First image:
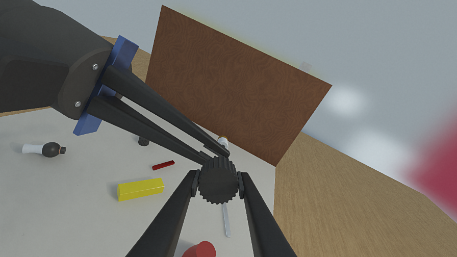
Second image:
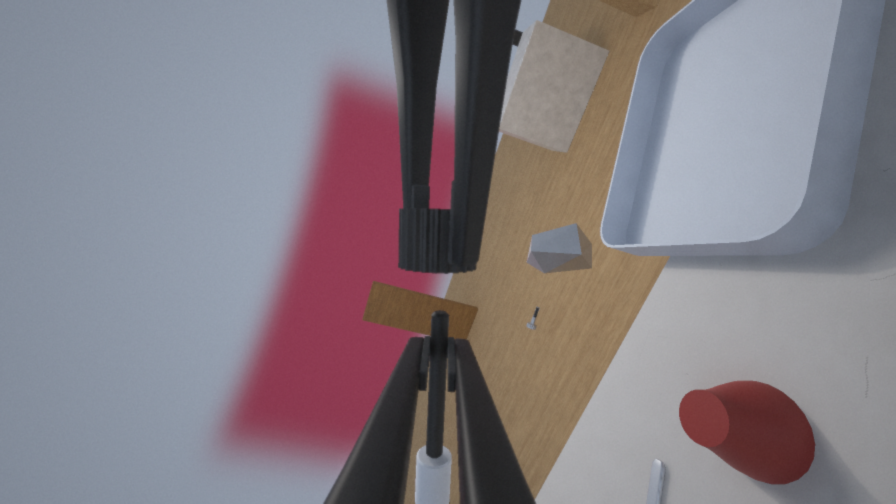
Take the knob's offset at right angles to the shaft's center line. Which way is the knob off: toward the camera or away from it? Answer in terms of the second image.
Toward the camera, 4 mm.
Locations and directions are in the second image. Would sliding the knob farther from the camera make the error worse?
No
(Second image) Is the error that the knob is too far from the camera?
No
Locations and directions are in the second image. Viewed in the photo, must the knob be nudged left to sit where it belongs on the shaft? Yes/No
No
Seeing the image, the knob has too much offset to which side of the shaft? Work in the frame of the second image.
The left
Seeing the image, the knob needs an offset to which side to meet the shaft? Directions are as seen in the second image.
The right
